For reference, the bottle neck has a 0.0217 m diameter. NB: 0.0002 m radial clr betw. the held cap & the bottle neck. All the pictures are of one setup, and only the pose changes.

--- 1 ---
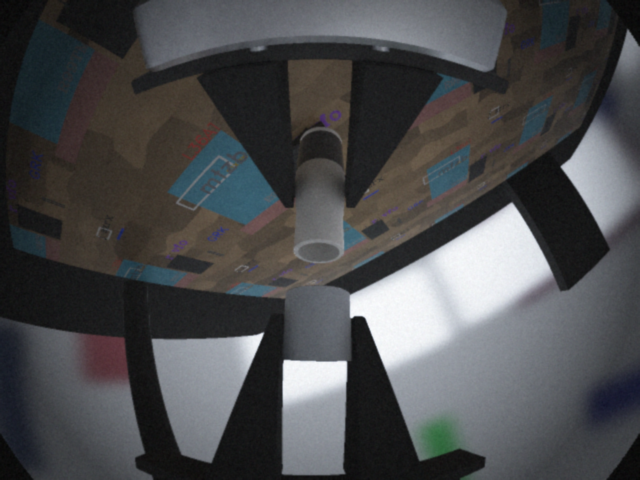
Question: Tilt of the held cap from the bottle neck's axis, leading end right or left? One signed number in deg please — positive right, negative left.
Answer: 0
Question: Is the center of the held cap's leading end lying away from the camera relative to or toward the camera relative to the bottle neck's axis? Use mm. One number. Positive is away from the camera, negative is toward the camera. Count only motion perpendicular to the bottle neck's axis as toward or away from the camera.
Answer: 0.1
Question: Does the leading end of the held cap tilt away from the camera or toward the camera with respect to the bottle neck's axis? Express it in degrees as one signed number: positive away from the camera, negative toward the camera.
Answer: 0
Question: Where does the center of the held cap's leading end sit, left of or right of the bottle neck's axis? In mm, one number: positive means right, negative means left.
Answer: -0.1
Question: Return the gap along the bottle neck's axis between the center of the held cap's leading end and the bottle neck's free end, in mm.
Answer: 18.8 mm

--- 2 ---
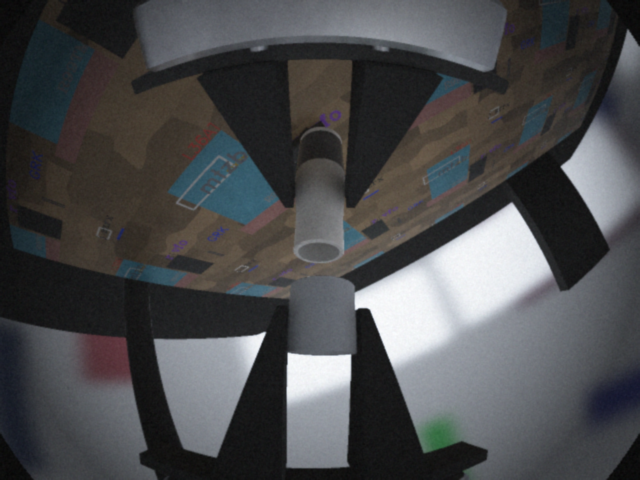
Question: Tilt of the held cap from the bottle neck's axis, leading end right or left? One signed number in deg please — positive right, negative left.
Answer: 0
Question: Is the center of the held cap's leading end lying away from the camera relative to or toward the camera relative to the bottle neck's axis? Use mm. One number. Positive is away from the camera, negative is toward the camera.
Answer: -0.6
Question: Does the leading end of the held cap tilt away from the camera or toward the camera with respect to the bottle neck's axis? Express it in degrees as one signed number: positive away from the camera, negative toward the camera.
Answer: 2
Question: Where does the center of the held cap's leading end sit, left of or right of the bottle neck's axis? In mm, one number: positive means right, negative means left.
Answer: 1.7
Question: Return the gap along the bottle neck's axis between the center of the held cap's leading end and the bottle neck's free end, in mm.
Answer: 15.9 mm

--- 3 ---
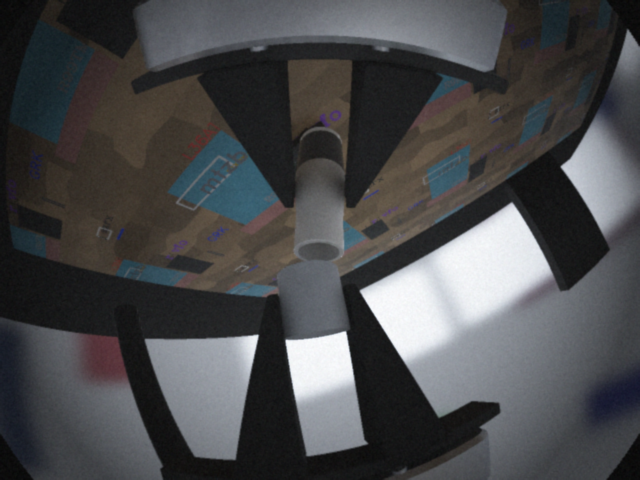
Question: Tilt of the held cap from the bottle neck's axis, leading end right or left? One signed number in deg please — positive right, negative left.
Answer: -10
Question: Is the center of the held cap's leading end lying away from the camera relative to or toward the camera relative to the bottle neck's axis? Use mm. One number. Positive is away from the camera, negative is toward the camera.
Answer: 1.1
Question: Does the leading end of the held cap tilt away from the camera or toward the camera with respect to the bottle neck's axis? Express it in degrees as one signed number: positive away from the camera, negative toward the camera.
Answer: -1
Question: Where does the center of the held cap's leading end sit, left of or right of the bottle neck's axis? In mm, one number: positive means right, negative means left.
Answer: -4.5
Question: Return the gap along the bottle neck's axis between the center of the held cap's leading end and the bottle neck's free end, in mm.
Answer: 8.9 mm

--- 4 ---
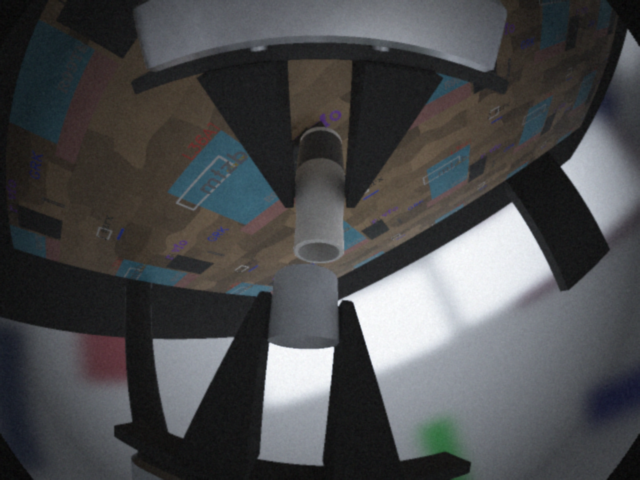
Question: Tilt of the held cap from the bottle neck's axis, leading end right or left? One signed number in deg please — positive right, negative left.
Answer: 0
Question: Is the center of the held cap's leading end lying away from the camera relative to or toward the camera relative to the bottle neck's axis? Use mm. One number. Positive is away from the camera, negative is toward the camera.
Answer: -0.6
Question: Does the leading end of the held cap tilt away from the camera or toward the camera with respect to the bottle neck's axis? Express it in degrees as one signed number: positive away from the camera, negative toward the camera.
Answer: 7
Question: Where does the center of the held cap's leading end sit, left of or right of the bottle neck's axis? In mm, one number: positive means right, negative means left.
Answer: -5.1
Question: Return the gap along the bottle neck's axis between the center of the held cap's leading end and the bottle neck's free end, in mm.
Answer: 12.6 mm

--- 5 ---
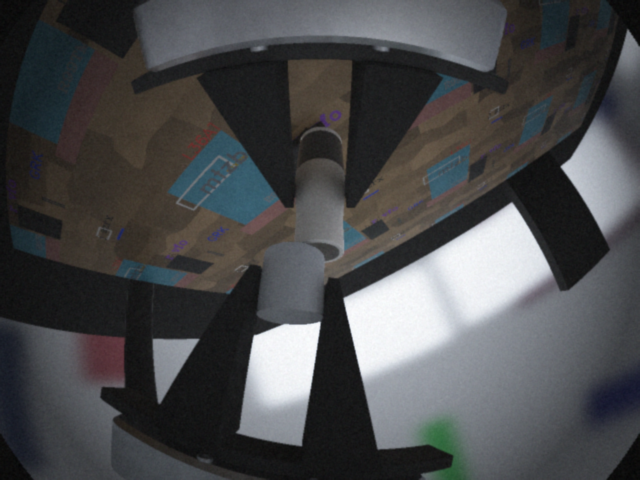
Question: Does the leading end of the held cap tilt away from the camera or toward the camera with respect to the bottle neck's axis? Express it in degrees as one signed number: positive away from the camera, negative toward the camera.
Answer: 3
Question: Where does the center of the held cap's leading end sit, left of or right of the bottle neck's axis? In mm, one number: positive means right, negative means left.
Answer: -10.3
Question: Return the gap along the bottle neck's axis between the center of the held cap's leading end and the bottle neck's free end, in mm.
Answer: 2.7 mm

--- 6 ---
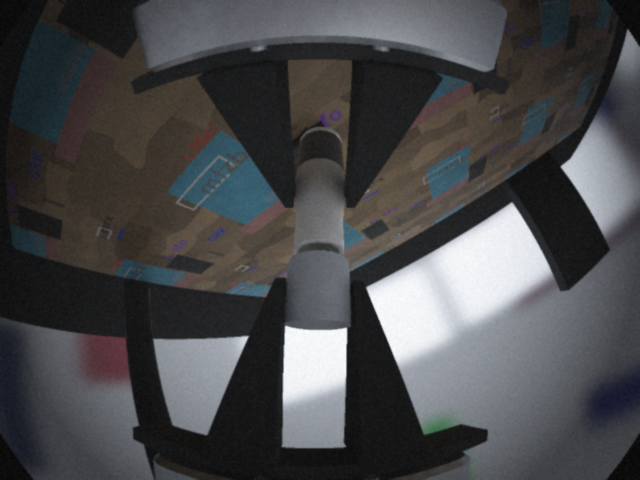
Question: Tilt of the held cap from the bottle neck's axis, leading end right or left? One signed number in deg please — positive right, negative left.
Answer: 0
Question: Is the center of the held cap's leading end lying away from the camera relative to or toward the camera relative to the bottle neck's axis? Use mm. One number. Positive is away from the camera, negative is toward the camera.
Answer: 0.0
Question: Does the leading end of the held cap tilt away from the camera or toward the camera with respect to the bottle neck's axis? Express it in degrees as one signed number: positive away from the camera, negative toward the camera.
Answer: 0
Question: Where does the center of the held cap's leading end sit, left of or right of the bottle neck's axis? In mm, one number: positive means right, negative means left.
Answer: 0.0
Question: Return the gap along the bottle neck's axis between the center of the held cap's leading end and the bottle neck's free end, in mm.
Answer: 5.2 mm

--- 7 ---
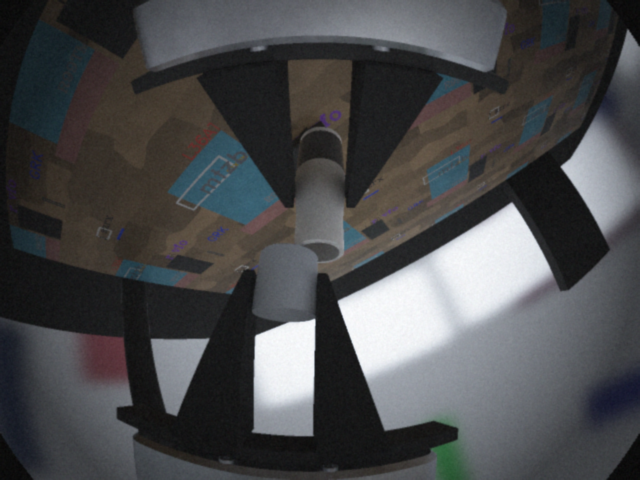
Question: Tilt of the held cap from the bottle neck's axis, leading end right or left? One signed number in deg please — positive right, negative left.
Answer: 1
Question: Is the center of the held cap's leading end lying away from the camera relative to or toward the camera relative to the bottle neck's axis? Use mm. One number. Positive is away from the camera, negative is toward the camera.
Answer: 3.8
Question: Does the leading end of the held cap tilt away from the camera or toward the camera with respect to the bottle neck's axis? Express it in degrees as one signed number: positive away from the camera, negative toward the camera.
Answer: 1
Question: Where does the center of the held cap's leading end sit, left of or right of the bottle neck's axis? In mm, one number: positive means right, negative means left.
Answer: -12.8
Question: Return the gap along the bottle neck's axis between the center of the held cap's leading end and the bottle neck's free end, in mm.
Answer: 1.2 mm

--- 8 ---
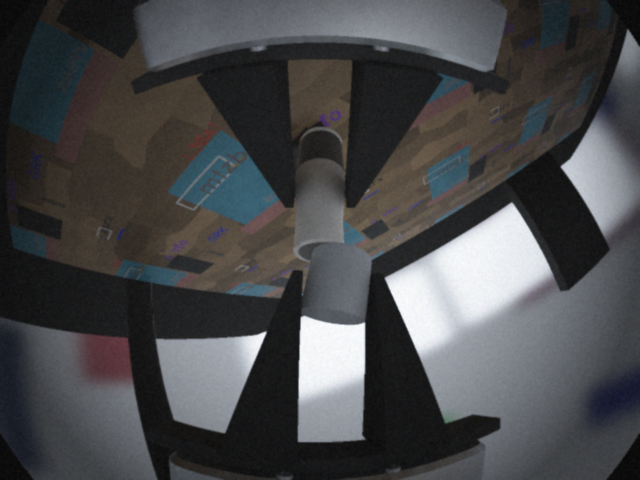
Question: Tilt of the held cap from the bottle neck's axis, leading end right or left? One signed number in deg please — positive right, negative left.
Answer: 10
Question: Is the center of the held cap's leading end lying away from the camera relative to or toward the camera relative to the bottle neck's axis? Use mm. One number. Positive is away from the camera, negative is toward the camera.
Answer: 0.6
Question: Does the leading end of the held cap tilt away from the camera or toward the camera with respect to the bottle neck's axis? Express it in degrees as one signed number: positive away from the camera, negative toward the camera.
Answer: 1
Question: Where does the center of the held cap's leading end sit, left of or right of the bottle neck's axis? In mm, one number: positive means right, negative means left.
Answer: 9.8
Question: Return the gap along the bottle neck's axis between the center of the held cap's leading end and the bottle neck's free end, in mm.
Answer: 2.3 mm
